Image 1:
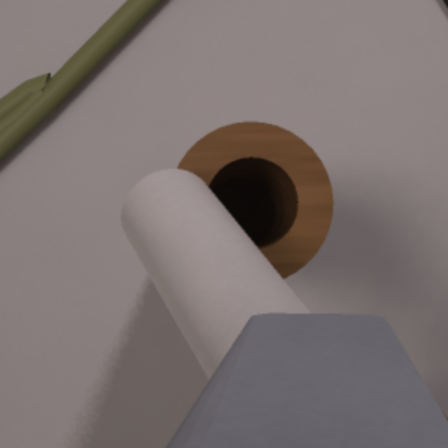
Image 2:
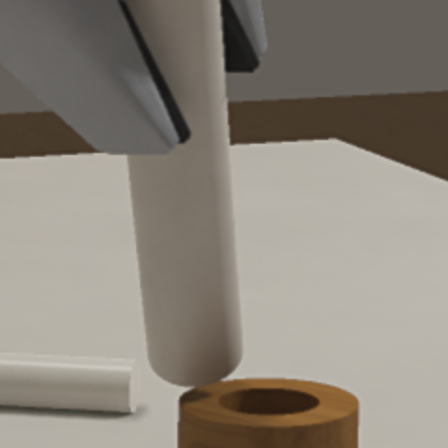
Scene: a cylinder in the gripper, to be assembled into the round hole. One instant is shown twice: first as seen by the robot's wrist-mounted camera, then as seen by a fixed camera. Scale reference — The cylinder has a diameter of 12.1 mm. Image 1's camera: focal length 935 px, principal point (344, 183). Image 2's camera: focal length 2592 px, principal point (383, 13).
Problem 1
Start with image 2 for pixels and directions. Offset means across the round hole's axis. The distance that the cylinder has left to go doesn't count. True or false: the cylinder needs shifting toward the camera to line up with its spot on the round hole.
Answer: True
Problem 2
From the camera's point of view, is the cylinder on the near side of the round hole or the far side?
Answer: The far side.
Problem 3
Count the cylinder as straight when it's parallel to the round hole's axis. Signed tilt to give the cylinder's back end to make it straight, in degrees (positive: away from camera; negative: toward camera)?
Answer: +33.2°
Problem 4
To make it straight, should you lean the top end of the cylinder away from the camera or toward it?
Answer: away
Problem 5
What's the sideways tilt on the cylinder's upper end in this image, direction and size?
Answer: Left, 3.5°
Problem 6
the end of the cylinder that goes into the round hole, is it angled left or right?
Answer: right
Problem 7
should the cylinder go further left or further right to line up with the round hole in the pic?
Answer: further right
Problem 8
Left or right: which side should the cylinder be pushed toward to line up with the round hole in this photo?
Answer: right
